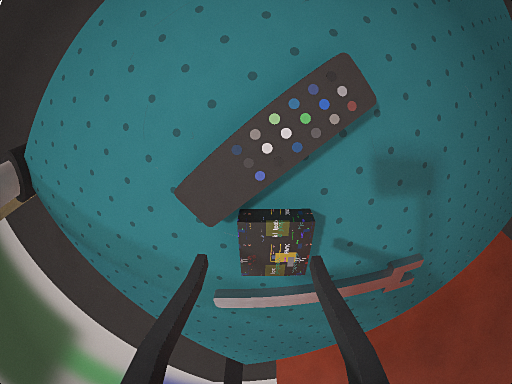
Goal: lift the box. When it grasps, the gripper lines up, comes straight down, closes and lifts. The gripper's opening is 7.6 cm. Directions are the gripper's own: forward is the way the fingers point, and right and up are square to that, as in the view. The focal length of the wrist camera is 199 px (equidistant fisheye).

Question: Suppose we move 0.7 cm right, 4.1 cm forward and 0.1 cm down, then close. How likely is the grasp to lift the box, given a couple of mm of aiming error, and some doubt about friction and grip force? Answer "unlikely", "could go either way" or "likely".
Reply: could go either way

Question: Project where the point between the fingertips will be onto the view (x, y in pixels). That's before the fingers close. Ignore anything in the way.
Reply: (267, 230)

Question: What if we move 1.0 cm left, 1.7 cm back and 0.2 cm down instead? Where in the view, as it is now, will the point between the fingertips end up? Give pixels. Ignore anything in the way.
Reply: (243, 282)

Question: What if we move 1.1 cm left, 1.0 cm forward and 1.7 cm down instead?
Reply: (245, 267)

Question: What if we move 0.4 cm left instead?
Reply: (253, 262)
